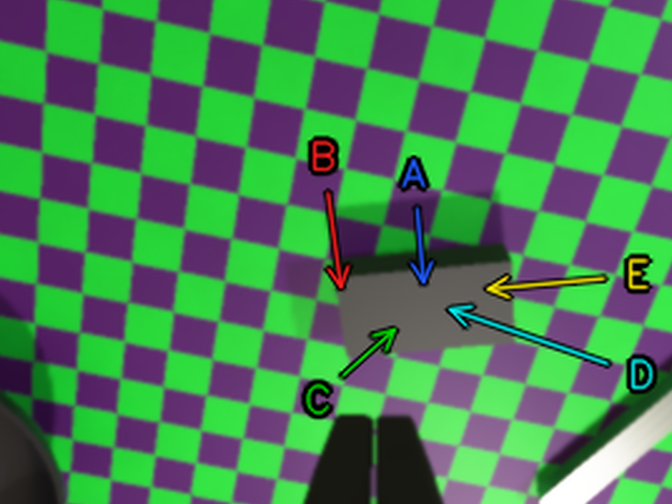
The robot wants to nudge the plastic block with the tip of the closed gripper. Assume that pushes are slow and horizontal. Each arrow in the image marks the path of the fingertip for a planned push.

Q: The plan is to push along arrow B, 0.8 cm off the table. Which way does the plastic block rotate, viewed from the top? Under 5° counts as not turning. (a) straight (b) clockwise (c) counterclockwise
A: c
